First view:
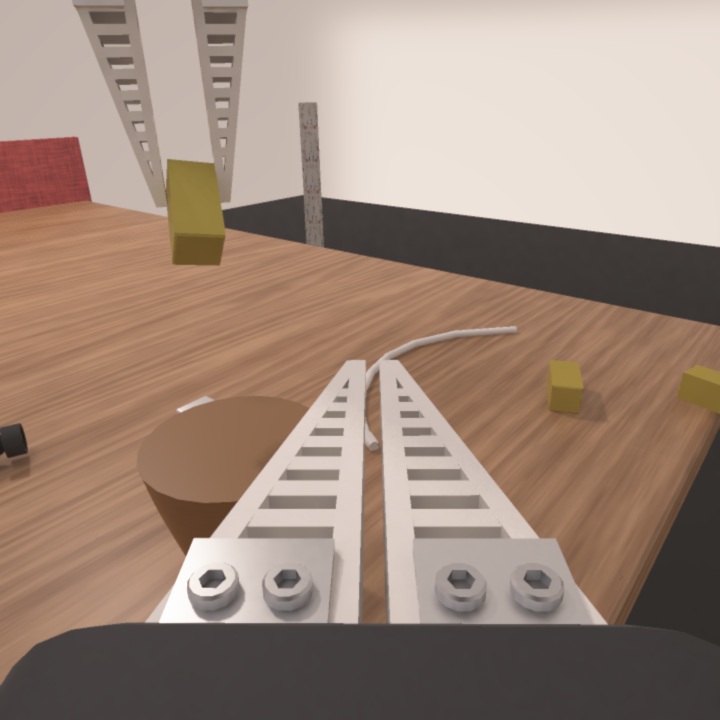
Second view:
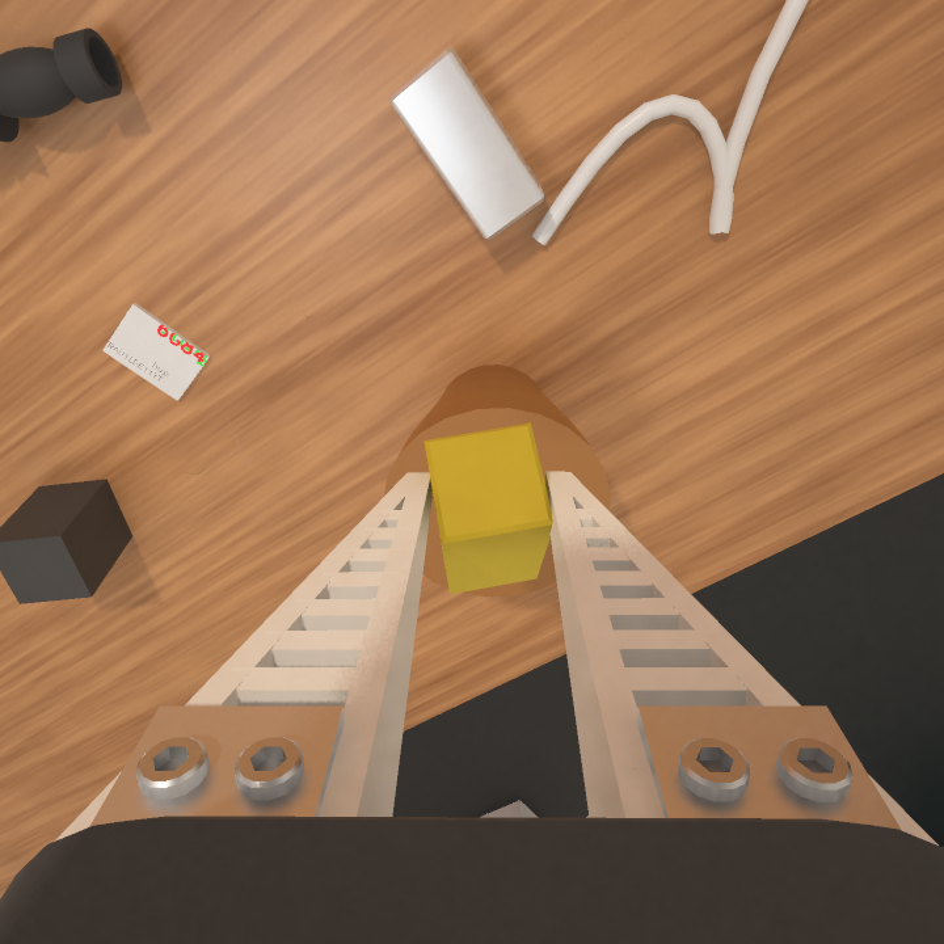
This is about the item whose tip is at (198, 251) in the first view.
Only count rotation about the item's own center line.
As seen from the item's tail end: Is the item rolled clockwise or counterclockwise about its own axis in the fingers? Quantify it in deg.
Counterclockwise, 10°
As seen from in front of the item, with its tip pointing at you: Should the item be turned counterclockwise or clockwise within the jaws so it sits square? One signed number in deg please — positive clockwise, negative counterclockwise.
-10
